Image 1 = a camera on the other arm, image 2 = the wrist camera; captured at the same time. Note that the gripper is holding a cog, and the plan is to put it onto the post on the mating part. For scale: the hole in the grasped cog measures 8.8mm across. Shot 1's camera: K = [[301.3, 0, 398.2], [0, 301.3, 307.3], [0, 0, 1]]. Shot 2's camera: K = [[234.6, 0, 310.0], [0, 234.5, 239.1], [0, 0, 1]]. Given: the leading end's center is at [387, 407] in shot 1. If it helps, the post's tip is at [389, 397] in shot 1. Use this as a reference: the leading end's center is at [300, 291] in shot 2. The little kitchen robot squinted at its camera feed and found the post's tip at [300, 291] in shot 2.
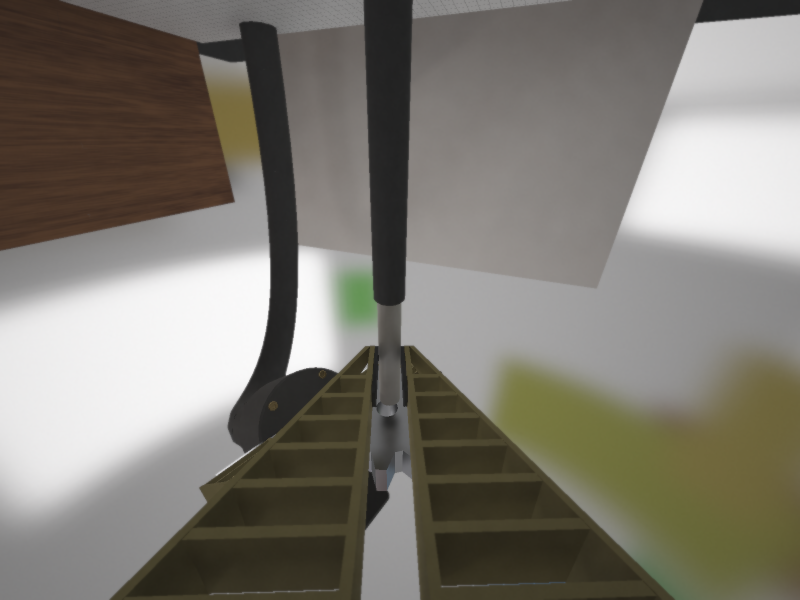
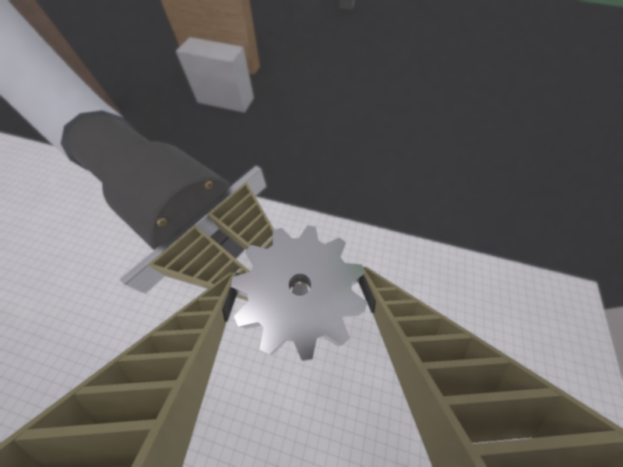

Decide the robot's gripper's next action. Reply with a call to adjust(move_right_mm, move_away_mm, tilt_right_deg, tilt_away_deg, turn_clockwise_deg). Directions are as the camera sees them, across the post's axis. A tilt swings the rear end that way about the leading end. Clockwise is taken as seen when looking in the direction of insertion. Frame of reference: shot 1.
adjust(1.1, -1.0, 0, 0, 0)
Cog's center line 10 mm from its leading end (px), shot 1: [387, 424]
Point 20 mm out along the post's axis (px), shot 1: [389, 431]
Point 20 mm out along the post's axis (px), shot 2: [299, 279]
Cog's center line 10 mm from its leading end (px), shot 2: [300, 286]
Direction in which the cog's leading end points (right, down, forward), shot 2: [-0.03, 0.43, 0.90]
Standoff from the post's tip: 0.007 m
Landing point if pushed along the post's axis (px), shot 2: [300, 295]
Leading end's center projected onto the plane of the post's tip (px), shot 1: [386, 395]
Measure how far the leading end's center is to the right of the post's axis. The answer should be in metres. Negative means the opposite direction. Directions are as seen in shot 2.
0.000
